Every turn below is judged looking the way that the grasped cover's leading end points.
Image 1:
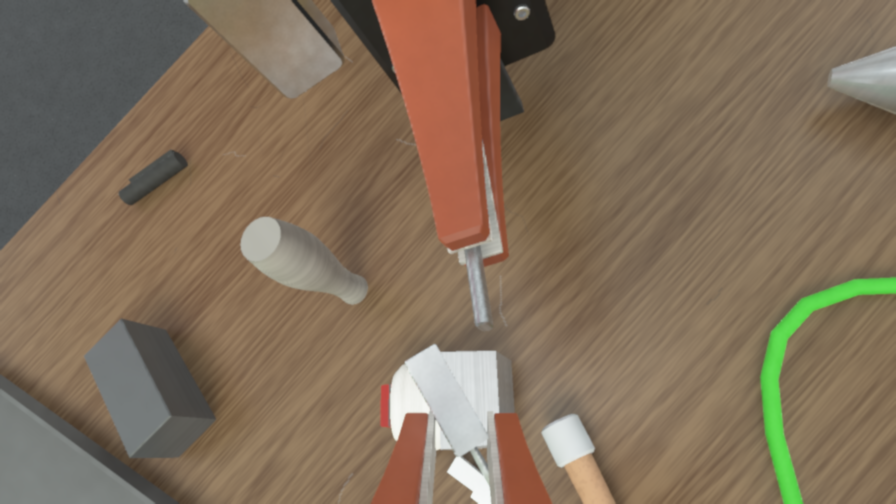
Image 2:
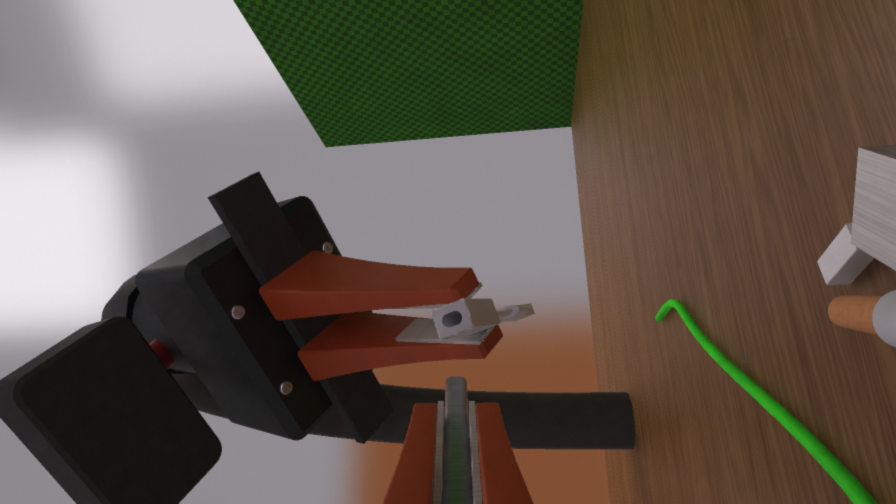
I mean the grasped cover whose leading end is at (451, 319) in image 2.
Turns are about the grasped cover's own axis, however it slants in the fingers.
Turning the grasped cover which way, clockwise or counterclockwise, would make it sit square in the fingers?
counterclockwise
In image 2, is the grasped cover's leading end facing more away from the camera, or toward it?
toward
